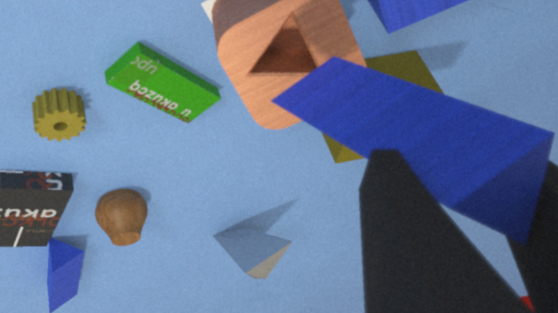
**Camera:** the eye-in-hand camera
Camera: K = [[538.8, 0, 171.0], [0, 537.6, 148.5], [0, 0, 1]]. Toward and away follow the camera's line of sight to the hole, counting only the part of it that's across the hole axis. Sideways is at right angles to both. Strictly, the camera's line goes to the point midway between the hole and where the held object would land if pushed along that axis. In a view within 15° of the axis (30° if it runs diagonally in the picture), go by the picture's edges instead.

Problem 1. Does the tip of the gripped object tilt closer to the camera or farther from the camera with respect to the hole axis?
farther
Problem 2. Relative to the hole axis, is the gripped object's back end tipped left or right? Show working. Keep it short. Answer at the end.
Tip at (311, 96)
50 mm back along its center line: (411, 147)
If it were straight, that would be at (351, 190)
The difference has a component of 72.5 px right
At about 4.14 px/mm, that's 72.5 / 4.14 = 17.5 mm
Its back end leans asin(17.5 / 50) = 20° that way, so its tip points left
Final answer: right
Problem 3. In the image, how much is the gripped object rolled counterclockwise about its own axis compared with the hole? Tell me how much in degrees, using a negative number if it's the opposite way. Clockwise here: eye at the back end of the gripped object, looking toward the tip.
-30
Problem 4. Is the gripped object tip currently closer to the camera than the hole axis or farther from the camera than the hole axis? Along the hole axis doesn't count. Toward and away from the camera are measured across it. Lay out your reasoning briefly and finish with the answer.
Tip at (311, 96), hole at (287, 55)
Gap along the axis ≈ 24.3 mm
Pushed straight in, it lands at (297, 64)
Its miss has a component of 11.9 px farther from the camera
Scale that way ≈ 2.38 px/mm
Offset = 11.9 / 2.38 = 5.0 mm
Final answer: farther
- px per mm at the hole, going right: 2.8
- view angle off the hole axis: 28°
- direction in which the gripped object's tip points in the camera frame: [-0.27, -0.34, 0.90]
